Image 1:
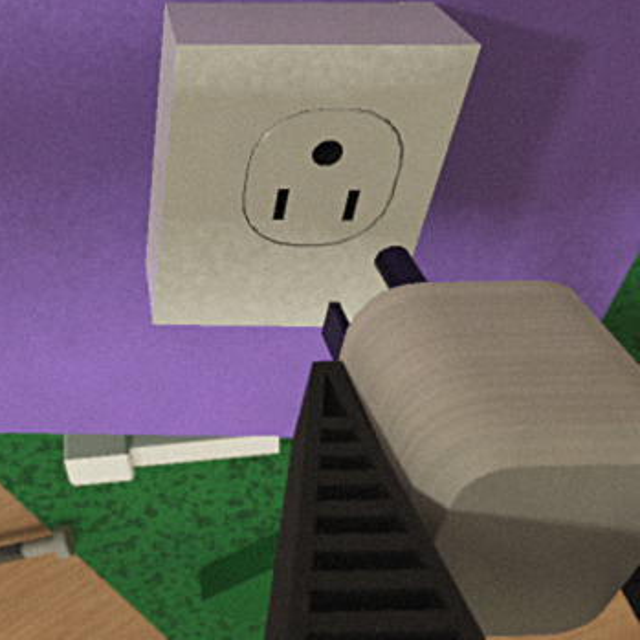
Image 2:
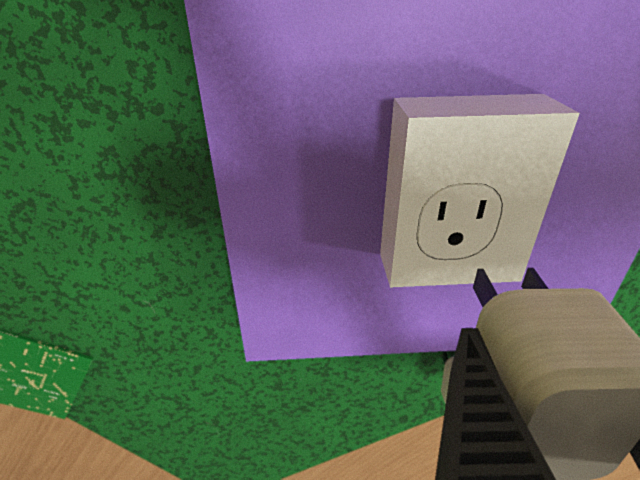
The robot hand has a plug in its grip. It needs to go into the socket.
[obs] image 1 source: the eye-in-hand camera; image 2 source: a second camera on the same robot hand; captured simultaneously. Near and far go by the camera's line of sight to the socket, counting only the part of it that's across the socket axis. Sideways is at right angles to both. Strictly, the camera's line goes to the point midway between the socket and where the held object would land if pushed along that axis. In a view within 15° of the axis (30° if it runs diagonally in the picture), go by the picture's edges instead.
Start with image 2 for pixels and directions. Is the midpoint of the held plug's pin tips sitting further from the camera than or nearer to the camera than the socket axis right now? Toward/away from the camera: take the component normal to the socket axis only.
Further
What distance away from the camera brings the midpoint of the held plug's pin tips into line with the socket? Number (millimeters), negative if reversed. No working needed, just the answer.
-1.4
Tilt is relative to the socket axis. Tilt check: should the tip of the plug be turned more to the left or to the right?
left
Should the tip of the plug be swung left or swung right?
It should be swung left.
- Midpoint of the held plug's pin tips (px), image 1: (380, 288)
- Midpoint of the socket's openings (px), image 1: (321, 181)
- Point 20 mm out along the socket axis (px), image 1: (354, 250)
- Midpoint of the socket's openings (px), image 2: (458, 223)
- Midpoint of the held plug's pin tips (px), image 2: (497, 291)
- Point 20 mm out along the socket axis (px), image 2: (482, 261)
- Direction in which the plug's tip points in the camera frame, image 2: [-0.01, -0.56, 0.83]
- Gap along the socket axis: 31.1 mm
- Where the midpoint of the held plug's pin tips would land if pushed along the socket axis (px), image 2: (458, 228)
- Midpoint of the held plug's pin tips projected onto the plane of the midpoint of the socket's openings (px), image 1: (322, 173)
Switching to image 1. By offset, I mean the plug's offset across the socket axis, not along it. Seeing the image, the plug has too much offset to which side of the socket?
The right
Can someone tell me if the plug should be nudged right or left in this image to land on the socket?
It should be nudged left.
